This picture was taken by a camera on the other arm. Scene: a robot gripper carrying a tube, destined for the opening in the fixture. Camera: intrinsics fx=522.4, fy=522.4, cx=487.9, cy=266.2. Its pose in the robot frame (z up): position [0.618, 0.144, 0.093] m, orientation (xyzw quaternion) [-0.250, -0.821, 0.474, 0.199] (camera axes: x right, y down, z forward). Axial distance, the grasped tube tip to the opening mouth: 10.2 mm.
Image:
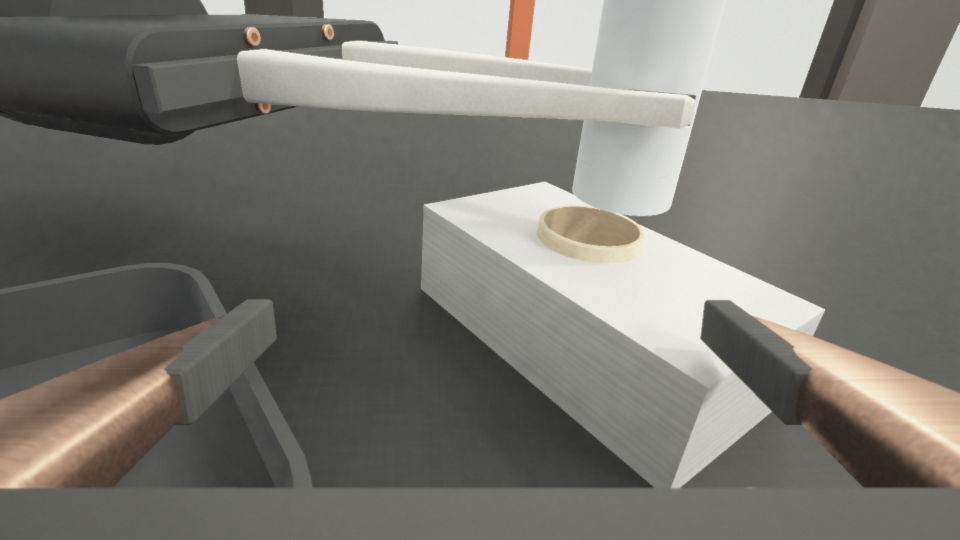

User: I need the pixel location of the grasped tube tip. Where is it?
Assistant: (620, 195)

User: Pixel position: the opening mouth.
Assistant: (591, 224)

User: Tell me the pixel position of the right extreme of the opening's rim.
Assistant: (640, 234)

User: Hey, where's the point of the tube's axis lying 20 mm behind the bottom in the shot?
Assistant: (636, 123)

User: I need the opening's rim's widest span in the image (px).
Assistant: 97

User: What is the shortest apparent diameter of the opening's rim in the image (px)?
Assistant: 36

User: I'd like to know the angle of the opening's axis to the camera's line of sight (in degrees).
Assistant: 68

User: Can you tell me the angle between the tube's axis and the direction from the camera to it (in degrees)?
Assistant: 70

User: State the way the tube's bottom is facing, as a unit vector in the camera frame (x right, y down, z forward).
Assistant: [-0.08, 0.87, 0.49]

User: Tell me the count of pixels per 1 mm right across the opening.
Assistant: 3.5

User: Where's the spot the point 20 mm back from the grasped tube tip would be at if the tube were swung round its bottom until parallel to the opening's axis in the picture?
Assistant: (637, 122)

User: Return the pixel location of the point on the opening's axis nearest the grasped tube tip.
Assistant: (598, 191)

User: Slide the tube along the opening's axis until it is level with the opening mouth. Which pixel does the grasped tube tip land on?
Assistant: (613, 229)

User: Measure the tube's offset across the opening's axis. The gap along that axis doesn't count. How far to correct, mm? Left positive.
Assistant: 6 mm

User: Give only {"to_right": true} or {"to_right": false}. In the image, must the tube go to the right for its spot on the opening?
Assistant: {"to_right": false}

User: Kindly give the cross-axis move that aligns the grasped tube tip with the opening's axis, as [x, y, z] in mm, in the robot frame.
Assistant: [3.6, -5.1, 0.0]

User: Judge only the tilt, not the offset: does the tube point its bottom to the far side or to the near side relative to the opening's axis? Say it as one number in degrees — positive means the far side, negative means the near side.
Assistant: 1

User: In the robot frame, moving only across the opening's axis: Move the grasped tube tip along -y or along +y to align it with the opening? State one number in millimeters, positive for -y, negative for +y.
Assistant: 5

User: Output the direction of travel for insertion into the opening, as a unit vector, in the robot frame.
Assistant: [0.00, 0.00, -1.00]

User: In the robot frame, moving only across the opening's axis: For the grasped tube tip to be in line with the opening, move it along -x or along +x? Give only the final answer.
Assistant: +x

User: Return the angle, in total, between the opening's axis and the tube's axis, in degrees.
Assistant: 1
